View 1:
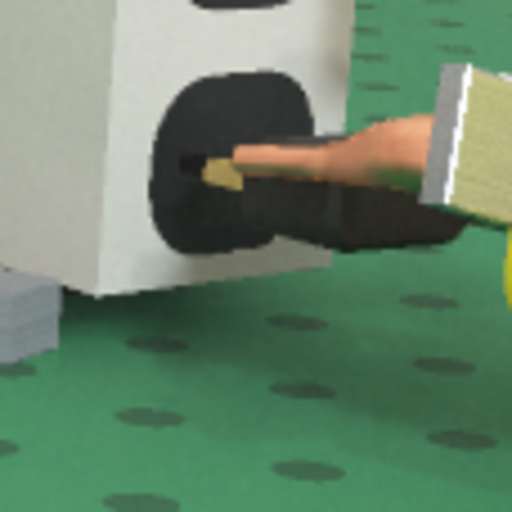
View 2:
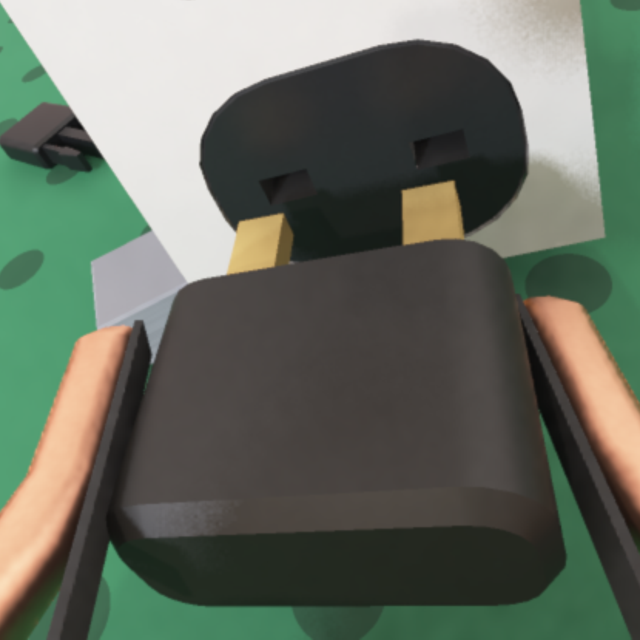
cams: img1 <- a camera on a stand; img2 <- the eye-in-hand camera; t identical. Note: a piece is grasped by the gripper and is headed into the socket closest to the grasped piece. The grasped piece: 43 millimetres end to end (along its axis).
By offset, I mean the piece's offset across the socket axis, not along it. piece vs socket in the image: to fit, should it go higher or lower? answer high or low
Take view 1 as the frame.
low

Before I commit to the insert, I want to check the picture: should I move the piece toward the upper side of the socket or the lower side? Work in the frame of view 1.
Move it toward the lower side in the picture.

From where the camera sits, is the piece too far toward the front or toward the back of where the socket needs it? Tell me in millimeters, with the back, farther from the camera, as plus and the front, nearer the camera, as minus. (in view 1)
-2 mm

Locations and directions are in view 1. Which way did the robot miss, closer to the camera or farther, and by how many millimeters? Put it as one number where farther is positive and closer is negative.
-2 mm

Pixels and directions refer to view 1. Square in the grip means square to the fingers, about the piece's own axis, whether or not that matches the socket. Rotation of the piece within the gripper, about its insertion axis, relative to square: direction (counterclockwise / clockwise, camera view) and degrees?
counterclockwise, 15°

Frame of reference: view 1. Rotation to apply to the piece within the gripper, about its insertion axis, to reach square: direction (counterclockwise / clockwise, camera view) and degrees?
clockwise, 15°

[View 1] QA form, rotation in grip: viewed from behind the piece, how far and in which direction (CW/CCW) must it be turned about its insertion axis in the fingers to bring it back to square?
15° CW

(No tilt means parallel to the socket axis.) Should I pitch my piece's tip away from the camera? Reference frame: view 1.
No.
